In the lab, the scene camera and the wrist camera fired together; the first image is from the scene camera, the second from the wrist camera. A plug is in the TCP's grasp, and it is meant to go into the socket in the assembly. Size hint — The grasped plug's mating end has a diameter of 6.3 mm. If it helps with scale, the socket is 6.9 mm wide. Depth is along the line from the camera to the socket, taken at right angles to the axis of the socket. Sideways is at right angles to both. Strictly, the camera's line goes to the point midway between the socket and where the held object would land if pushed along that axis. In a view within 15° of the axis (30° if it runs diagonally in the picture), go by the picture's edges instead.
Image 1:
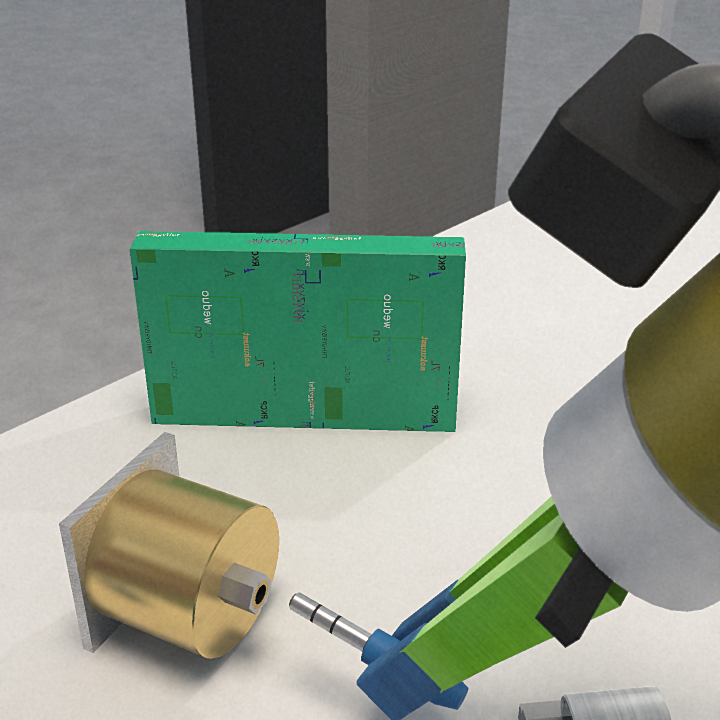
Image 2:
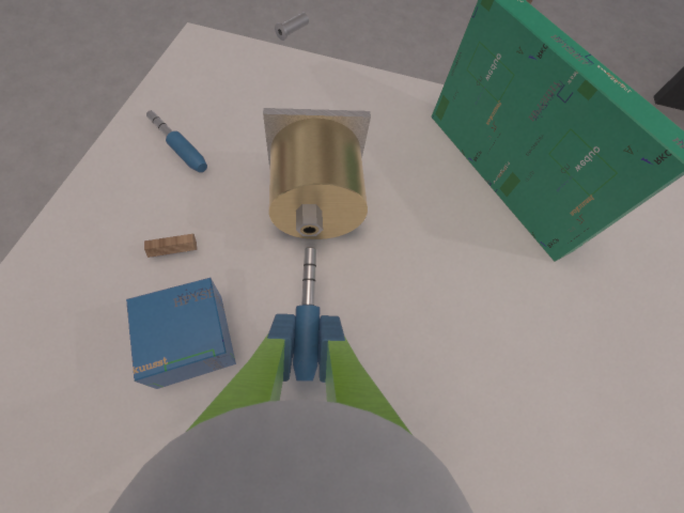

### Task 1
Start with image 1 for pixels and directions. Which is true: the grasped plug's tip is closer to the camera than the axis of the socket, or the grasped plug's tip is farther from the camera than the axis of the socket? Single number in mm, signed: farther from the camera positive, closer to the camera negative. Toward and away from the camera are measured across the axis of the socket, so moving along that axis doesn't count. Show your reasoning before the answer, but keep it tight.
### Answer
Image 1: tip at [292, 599], socket at [260, 594]
Image 2: tip at [310, 248], socket at [309, 230]
Let g be the gap along the axis, d the offset away from image 1's camera, and s the offset downward in image 1
s ≈ -2.2 mm
In image 1 it looks 10.5 mm out along the axis: 0.91 g + 0.41 d = 10.5
In image 2 it looks 0.2 mm across the axis (right is positive): 0.62 d - 0.78 s = 0.2
Solving: g = 12.6 mm, d = -2.4 mm
Answer: -2.4

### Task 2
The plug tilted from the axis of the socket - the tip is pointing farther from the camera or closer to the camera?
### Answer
closer

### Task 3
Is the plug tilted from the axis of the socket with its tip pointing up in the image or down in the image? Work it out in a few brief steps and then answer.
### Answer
Tip at [292, 599]
50 mm back along its center line: [424, 676]
If it were straight, that would be at [432, 652]
The difference has a component of 25.3 px down in the image
At about 3.31 px/mm, that's 25.3 / 3.31 = 7.6 mm
Its tail end leans asin(7.6 / 50) = 9° that way, so its tip points up in the image
Answer: up

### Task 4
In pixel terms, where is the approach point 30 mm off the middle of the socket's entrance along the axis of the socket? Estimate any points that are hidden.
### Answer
[339, 624]

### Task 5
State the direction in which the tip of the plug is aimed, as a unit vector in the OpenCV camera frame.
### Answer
[-0.85, -0.40, 0.35]

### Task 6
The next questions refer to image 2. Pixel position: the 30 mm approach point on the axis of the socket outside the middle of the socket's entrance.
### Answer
[311, 282]

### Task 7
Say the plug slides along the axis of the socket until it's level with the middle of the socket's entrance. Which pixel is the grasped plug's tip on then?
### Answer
[309, 226]

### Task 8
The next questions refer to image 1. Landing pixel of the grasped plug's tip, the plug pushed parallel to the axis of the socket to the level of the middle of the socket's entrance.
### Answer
[260, 587]

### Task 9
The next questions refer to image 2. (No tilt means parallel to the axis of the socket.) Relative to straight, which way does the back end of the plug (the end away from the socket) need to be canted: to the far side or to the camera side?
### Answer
Camera side

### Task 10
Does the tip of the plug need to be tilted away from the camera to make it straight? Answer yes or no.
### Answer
yes
